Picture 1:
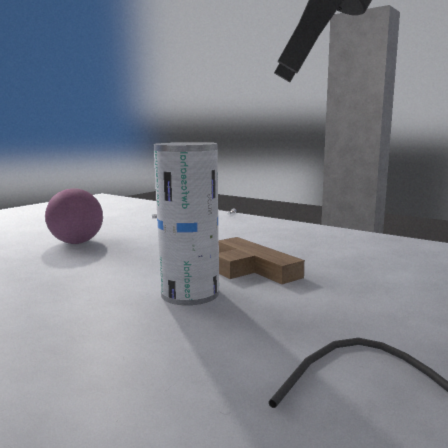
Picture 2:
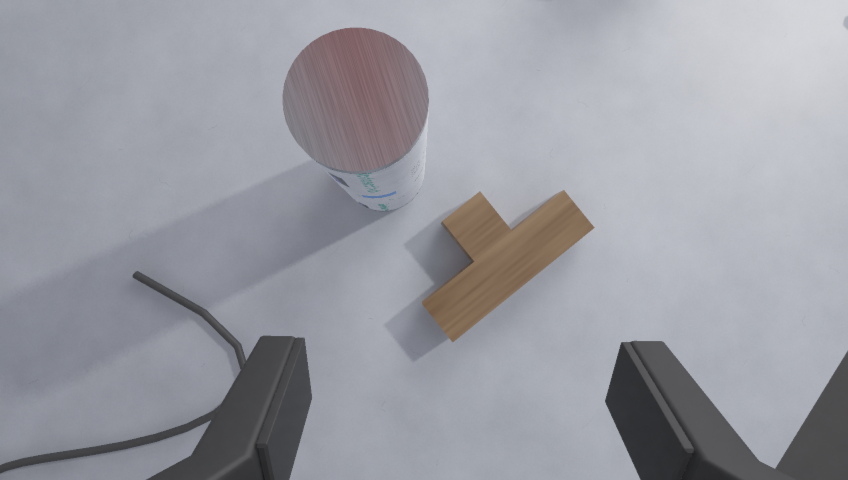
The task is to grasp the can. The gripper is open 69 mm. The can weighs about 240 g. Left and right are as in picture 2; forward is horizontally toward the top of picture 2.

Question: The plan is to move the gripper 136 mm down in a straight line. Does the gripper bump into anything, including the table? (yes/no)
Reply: no
